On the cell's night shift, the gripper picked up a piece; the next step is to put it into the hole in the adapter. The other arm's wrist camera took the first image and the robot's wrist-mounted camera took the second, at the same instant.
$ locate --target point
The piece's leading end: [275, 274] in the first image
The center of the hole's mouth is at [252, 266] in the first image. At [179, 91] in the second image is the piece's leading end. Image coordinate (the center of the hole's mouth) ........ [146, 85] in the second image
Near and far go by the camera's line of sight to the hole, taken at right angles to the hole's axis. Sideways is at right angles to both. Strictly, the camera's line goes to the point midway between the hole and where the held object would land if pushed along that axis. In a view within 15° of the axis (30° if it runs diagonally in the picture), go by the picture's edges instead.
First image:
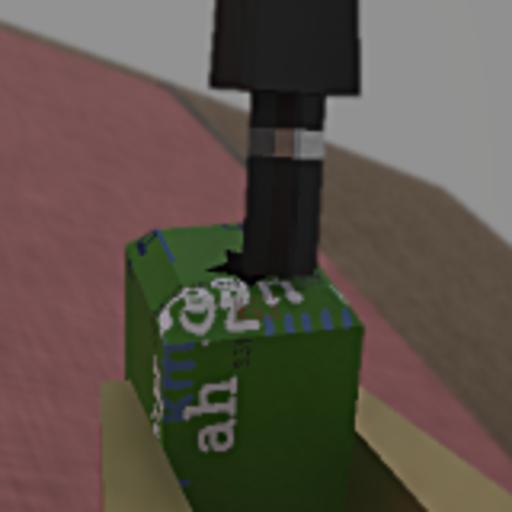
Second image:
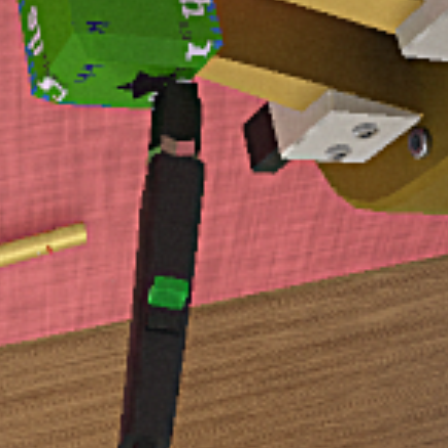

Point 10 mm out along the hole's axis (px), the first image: [255, 153]
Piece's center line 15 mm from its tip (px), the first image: [285, 87]
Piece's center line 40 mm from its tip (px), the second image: [152, 377]
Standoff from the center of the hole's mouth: 1.0 mm
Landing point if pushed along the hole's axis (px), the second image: [178, 83]
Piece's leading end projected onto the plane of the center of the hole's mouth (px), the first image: [275, 285]

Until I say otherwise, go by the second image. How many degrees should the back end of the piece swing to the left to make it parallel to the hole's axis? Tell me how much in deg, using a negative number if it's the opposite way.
-11.9

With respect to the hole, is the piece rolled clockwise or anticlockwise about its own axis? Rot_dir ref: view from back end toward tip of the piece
Anticlockwise

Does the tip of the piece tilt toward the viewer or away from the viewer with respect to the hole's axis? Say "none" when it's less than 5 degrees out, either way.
Away

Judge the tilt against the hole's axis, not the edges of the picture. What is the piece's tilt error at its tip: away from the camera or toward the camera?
The tip is off by 14.2° away from the camera.
